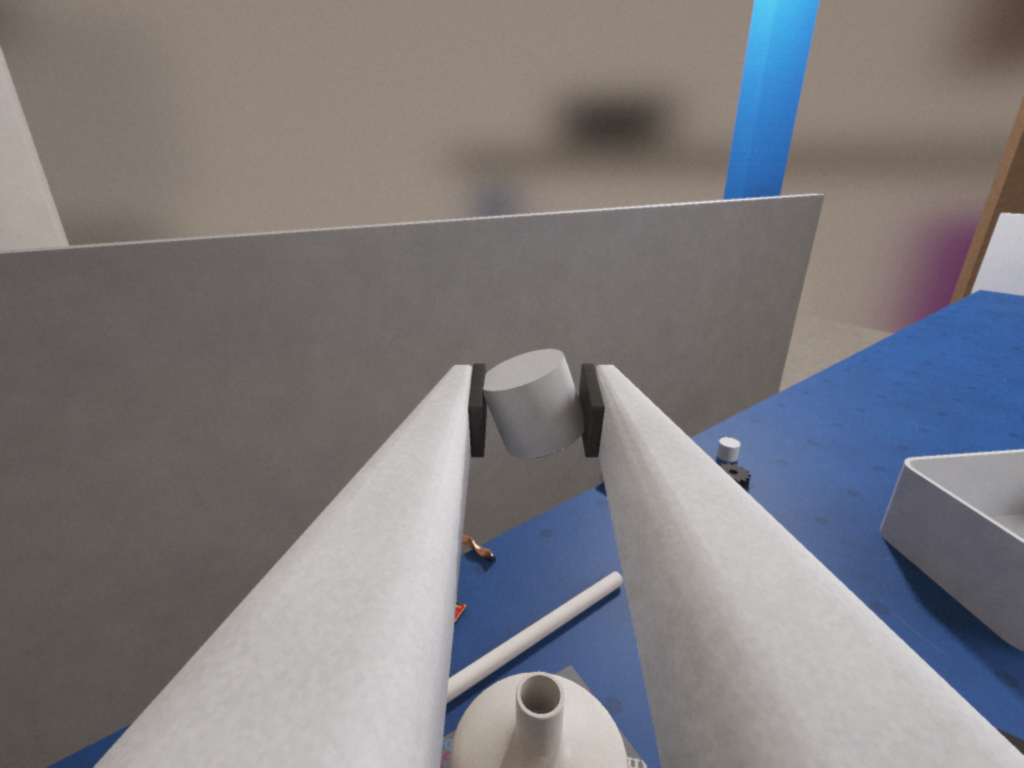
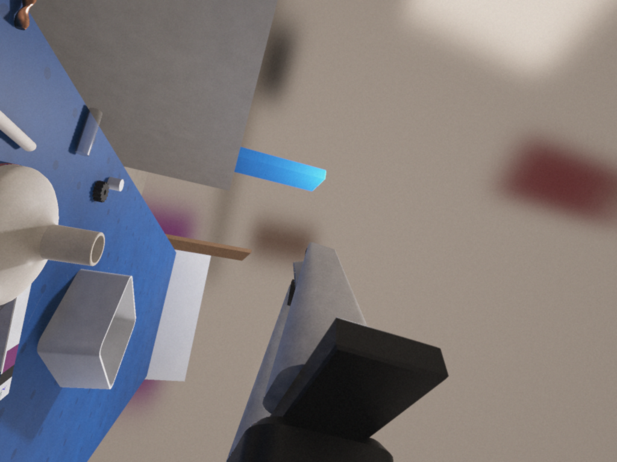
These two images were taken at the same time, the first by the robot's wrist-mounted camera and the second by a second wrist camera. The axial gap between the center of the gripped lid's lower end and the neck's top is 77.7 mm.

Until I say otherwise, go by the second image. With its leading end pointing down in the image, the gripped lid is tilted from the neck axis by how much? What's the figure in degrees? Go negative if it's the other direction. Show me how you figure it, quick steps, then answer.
Leading end at x=295, y=280
10 mm back along its center line: x=317, y=278
If it were straight, that would be at x=315, y=283
The difference has a component of 5.7 px up in the image
At about 2.23 px/mm, that's 5.7 / 2.23 = 2.6 mm
Its back end leans asin(2.6 / 10) = 15° that way, so its leading end points down in the image
Answer: +15
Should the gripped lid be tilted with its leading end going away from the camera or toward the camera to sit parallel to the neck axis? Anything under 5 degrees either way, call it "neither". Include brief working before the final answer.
Leading end at x=295, y=280
10 mm back along its center line: x=317, y=278
If it were straight, that would be at x=315, y=283
The difference has a component of 1.7 px toward the camera
At about 0.75 px/mm, that's 1.7 / 0.75 = 2.3 mm
Its back end leans asin(2.3 / 10) = 13° that way, so its leading end points away from the camera
Answer: toward
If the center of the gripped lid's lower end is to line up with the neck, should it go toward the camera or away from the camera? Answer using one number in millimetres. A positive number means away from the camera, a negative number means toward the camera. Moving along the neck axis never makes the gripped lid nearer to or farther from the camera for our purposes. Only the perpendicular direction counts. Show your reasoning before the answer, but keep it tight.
The second image: leading end at x=295, y=280, neck at x=97, y=249
The first image: leading end at x=545, y=434, neck at x=540, y=693
Let g be the gap along the axis, d the offset away from the second image's camera, and s the offset downward in the second image
s ≈ 0.2 mm
In the second image it looks 74.0 mm out along the axis: 0.96 g + 0.29 d = 74.0
In the first image it looks -0.6 mm across the axis (right is positive): 0.68 d + 0.74 s = -0.6
Solving: g = 77.4 mm, d = -1.1 mm
Answer: +1.1
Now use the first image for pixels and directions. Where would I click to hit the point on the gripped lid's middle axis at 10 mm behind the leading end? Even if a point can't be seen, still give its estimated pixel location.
x=529, y=390
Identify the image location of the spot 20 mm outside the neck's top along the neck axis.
x=542, y=639
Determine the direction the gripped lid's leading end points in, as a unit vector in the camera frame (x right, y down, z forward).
[0.34, 0.87, 0.35]
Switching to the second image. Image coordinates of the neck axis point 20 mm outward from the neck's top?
x=155, y=258
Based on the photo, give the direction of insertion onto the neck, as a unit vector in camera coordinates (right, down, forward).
[-0.94, -0.20, -0.29]
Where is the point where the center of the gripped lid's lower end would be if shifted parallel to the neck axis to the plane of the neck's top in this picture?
x=96, y=249
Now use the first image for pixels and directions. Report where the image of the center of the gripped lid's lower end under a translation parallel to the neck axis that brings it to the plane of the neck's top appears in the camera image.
x=537, y=697
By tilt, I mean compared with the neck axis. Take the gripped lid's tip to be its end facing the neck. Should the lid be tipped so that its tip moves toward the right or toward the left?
Its tip should move toward the left.
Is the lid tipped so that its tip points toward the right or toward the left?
Its tip points toward the right.
